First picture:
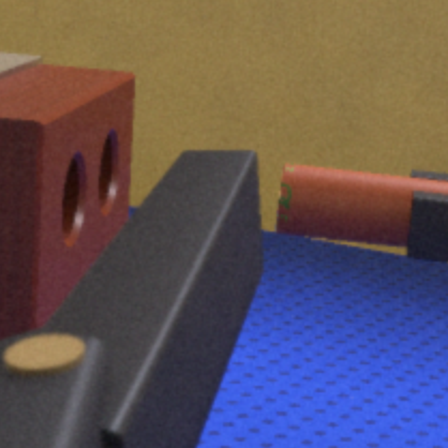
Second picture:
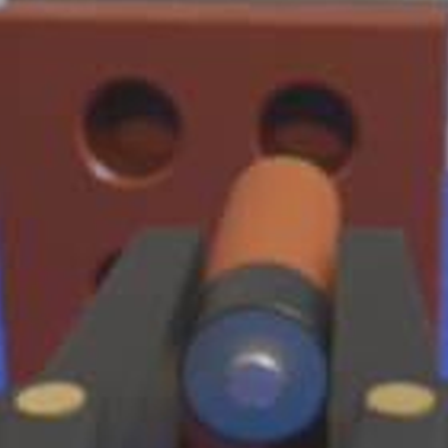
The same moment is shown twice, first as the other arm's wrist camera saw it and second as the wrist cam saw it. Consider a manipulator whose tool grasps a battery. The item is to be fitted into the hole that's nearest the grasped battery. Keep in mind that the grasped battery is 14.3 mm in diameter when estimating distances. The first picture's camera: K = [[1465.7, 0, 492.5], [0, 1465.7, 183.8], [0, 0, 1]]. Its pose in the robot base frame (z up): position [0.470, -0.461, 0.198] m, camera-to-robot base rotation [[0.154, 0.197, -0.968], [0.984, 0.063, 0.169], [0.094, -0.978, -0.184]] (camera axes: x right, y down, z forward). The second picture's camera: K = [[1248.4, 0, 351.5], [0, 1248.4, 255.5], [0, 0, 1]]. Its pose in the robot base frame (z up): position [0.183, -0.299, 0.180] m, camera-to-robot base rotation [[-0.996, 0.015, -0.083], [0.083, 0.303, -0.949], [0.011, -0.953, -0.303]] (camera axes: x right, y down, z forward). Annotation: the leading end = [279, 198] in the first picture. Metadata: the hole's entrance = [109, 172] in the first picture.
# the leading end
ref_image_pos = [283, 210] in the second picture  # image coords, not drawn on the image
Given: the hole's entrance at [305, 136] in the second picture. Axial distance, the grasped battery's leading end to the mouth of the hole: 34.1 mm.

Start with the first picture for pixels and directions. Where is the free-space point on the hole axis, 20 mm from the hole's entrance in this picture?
[209, 181]

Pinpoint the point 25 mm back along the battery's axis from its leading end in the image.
[403, 212]

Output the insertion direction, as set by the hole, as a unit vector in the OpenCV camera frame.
[-1.00, -0.09, -0.04]

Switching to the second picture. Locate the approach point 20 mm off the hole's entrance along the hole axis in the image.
[293, 166]

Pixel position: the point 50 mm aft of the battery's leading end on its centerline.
[255, 377]

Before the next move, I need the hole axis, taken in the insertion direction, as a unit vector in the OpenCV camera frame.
[0.05, -0.30, 0.95]

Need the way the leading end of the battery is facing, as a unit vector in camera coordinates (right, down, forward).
[0.00, -0.34, 0.94]

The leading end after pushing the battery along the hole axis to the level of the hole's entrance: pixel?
[305, 150]

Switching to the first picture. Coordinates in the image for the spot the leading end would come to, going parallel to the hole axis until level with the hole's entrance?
[108, 183]

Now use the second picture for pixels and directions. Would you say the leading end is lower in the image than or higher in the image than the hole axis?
Lower

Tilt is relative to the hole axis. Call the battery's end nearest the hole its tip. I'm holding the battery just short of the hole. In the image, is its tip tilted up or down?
Up

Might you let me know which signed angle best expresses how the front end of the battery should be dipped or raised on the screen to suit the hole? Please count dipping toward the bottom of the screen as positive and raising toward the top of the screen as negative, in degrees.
+2.0°

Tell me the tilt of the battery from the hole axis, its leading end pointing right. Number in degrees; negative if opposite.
-2.7

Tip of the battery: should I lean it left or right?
Right.

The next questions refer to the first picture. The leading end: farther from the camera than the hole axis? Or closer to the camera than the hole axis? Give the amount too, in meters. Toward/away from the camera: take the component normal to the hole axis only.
Farther, 0.0004 m

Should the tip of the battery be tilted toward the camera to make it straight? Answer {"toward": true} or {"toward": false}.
{"toward": false}
